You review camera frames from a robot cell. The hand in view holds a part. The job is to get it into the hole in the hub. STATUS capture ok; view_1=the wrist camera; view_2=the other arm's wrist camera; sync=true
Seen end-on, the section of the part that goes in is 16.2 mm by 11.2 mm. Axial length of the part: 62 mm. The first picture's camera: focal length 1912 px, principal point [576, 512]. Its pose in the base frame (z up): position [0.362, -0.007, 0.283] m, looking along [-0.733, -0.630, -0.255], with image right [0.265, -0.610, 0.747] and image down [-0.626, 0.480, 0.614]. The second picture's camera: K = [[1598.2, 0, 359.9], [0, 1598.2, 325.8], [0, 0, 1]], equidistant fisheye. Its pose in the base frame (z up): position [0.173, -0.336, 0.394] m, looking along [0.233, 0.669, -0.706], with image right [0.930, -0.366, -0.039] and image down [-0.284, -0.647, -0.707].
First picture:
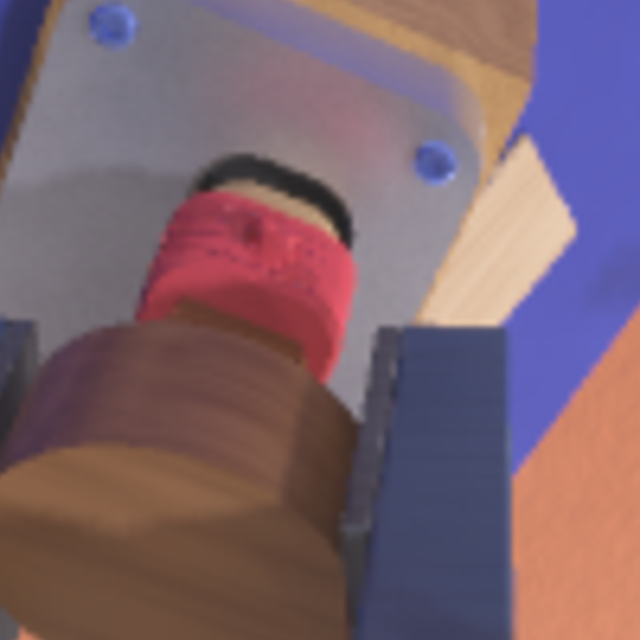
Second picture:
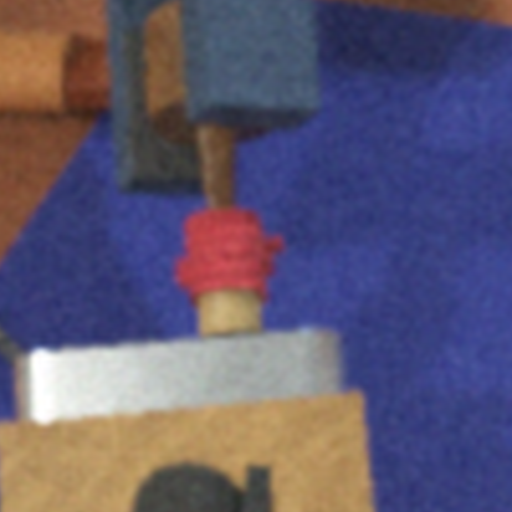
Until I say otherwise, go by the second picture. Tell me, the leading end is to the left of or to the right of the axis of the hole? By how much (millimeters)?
0.0 mm

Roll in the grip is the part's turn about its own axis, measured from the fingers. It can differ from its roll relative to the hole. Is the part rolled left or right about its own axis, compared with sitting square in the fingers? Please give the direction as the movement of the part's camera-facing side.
Left
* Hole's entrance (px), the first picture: [270, 220]
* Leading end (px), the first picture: [267, 235]
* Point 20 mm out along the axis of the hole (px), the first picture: [243, 309]
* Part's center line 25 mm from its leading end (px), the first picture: [233, 351]
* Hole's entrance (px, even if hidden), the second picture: [233, 356]
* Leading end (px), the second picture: [232, 338]
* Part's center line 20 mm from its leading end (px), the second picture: [224, 234]
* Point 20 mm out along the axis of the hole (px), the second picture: [225, 252]
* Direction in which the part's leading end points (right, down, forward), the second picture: [0.09, 0.98, -0.19]
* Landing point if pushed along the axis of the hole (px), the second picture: [233, 356]
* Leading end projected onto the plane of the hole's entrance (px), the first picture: [271, 221]
